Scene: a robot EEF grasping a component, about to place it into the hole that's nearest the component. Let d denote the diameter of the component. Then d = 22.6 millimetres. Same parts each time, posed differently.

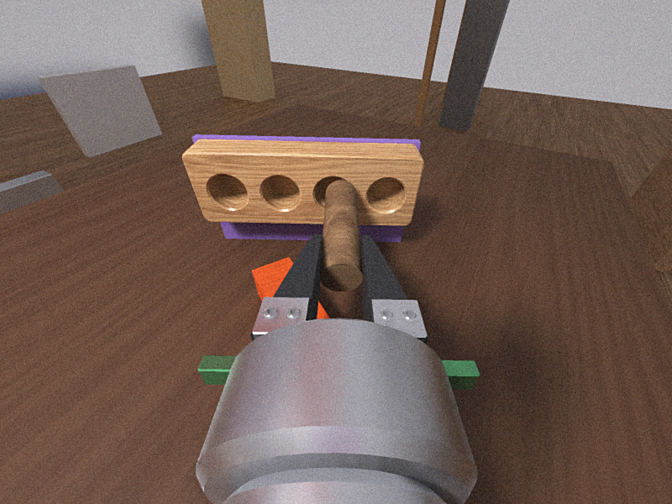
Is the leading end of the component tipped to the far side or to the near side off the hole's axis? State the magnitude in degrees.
Near side, 3°
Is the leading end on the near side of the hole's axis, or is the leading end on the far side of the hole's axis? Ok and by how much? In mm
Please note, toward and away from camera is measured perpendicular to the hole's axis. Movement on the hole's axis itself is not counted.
Near side, 4 mm
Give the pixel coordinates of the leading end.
(341, 193)

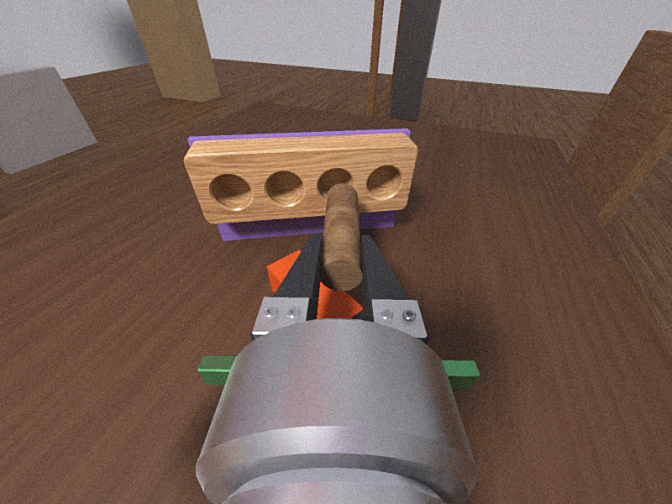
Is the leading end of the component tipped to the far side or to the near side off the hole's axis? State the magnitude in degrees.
Far side, 3°
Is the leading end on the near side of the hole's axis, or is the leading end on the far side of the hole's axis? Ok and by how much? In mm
Near side, 1 mm
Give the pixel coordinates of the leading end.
(342, 197)
